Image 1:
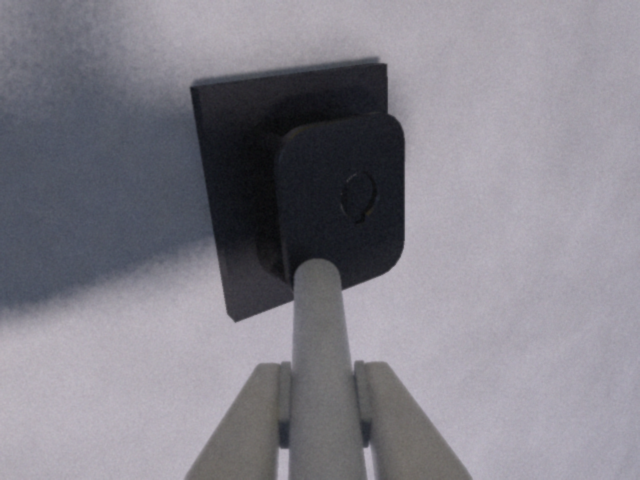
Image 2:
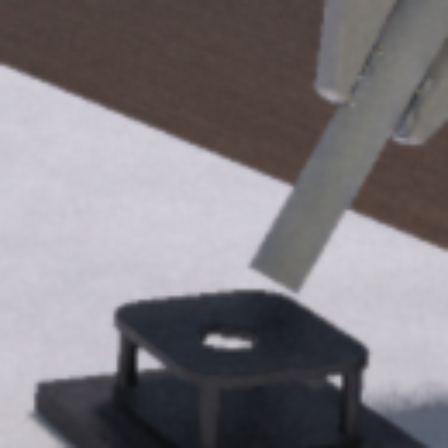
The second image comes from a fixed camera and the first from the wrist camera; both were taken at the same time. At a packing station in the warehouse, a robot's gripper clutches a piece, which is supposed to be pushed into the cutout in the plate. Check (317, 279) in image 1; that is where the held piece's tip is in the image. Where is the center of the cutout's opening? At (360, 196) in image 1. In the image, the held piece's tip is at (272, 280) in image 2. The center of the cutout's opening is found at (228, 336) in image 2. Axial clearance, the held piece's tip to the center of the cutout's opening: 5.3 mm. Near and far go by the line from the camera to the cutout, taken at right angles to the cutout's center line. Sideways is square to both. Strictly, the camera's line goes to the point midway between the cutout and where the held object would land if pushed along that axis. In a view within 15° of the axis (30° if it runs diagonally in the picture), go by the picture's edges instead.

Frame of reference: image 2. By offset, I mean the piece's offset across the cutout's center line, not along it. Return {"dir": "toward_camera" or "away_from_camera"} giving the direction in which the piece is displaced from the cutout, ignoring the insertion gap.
{"dir": "away_from_camera"}
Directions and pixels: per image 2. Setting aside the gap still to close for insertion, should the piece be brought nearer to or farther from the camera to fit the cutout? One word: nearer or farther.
nearer
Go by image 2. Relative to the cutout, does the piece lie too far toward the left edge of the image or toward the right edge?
It lies too far toward the right edge.
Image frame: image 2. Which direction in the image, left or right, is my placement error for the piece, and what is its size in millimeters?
Right, 10 mm
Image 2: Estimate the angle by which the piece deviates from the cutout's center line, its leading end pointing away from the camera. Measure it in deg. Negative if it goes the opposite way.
-17
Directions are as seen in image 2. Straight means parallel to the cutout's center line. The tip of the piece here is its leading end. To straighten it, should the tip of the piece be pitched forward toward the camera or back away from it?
The tip should be pitched back away from the camera.
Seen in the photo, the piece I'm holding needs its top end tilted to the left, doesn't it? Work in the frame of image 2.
Yes
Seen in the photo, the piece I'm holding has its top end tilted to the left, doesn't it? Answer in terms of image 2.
No
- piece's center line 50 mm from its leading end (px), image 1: (323, 393)
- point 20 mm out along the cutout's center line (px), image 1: (402, 212)
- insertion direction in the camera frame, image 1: [-0.54, -0.31, 0.78]
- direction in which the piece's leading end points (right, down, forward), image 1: [-0.03, -0.42, 0.91]
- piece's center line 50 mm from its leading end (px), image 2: (376, 100)
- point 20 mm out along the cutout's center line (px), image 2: (232, 254)
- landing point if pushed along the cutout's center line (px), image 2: (271, 301)
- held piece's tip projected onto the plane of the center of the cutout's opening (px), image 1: (308, 272)
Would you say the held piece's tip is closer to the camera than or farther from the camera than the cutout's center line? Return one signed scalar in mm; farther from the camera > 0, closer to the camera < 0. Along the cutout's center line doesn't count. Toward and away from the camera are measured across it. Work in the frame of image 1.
-4
